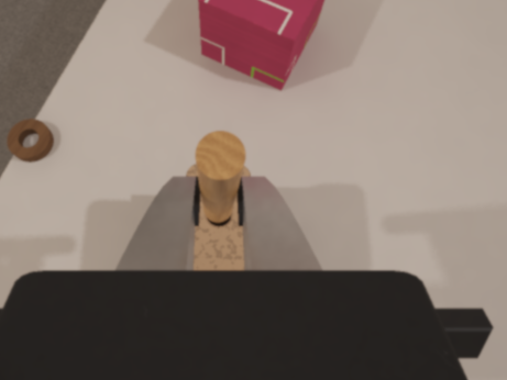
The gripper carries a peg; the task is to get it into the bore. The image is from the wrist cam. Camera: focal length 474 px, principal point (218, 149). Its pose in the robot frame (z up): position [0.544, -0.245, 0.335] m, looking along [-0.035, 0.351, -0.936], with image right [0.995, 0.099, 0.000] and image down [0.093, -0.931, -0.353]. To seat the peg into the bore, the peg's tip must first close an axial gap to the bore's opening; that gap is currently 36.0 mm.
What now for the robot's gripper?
Tilt the peg's upper end 6 degrees toward the top of the picture, pivoting on its bottom. Move the peg 6.0 mm toward the top of the picture. Then guide it straight in.

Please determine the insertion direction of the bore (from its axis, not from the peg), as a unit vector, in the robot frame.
[0.00, 0.00, -1.00]

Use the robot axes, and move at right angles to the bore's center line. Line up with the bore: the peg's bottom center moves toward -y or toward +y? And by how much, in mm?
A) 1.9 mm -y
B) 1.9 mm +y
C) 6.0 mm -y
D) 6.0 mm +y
D

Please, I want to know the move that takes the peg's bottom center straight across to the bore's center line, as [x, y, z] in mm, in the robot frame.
[-0.1, 6.0, 0.0]

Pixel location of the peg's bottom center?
(217, 207)

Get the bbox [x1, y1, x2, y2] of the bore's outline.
[206, 201, 231, 226]

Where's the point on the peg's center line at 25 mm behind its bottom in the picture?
(218, 197)

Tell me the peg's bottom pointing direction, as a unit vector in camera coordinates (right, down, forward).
[-0.01, 0.26, 0.97]

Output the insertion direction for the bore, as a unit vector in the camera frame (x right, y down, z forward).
[0.00, 0.35, 0.94]

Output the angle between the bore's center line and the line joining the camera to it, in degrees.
13

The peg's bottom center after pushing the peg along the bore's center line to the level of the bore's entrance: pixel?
(218, 225)
